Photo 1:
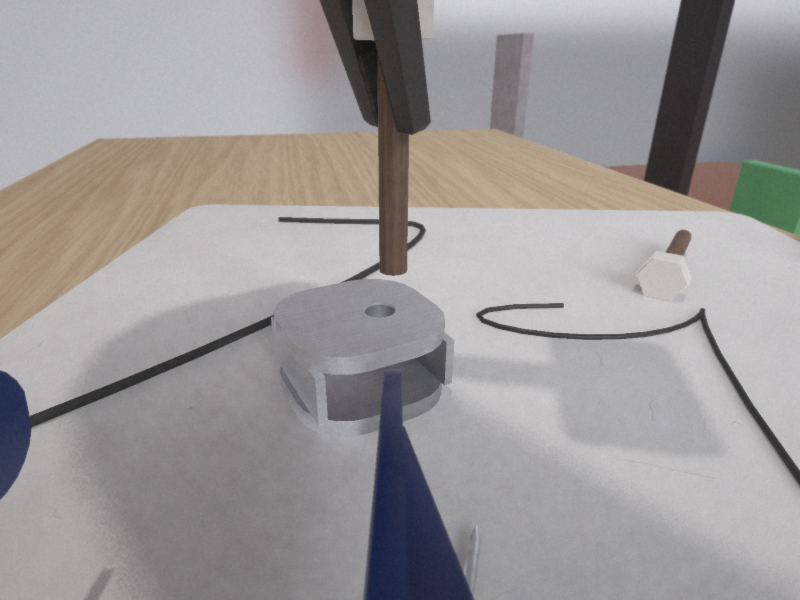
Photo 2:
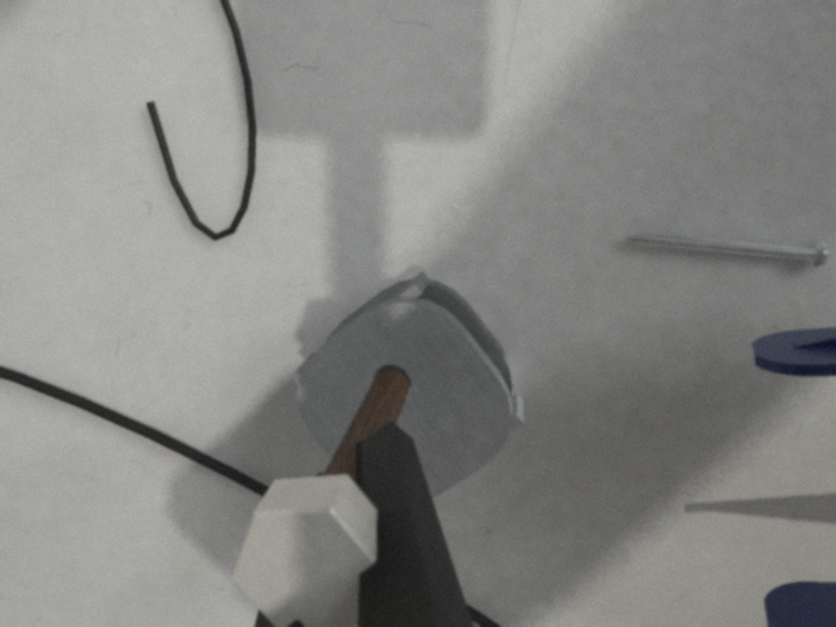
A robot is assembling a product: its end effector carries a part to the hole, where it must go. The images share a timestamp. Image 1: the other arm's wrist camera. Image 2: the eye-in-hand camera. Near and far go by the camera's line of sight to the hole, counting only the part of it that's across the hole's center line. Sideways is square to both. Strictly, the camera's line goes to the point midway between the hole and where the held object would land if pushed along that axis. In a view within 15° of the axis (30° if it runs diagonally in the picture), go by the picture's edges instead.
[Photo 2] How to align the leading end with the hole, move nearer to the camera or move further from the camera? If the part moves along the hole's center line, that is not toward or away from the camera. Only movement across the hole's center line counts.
Further
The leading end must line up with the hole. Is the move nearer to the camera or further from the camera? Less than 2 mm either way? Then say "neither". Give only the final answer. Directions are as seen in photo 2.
Further
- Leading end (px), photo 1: [393, 270]
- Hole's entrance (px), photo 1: [379, 309]
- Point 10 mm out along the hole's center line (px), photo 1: [379, 282]
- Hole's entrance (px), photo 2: [391, 384]
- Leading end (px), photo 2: [390, 387]
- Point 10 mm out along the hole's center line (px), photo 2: [384, 397]
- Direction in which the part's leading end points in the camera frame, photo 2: [0.13, -0.26, 0.96]
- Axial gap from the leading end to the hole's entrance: 15.8 mm
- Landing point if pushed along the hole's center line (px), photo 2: [400, 366]
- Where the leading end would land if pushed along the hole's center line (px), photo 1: [393, 314]
